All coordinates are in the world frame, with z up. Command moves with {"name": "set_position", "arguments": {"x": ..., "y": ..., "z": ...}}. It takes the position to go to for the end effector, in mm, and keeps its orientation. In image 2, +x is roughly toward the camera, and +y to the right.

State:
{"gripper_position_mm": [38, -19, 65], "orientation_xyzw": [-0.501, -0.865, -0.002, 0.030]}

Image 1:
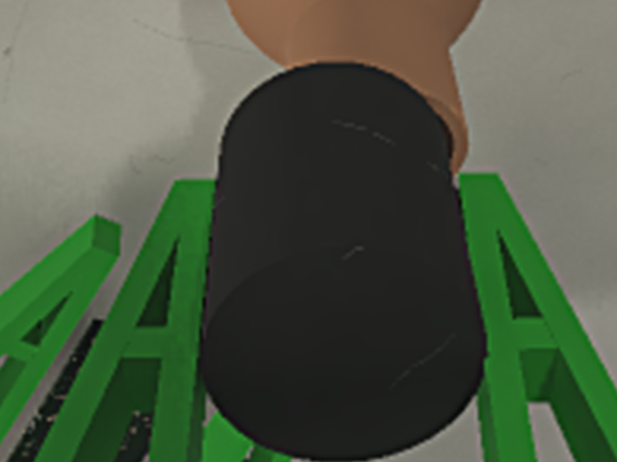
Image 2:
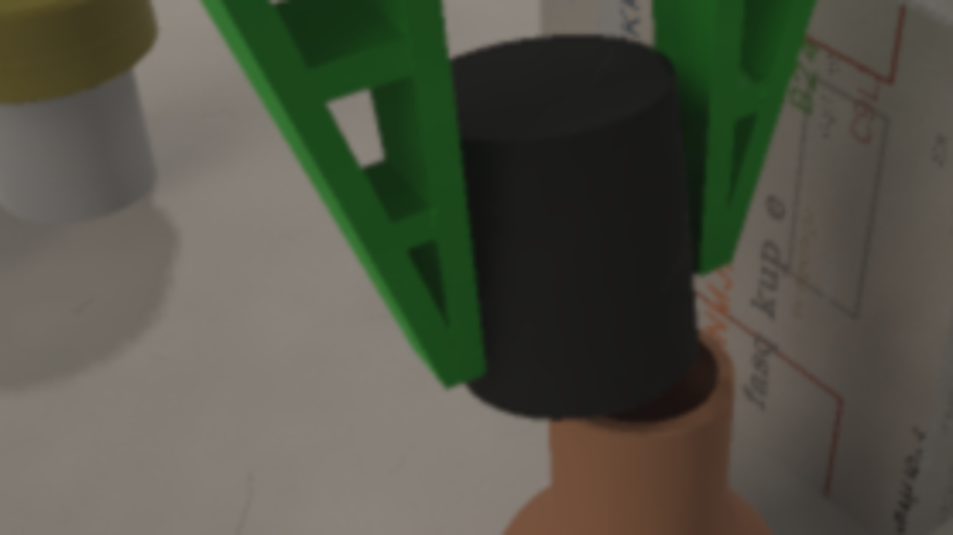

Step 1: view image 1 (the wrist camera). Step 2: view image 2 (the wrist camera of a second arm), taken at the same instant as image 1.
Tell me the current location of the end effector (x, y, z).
[38, -19, 65]
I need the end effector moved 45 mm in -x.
{"name": "set_position", "arguments": {"x": -7, "y": -19, "z": 65}}
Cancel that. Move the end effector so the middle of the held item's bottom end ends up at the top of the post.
{"name": "set_position", "arguments": {"x": 38, "y": -12, "z": 62}}
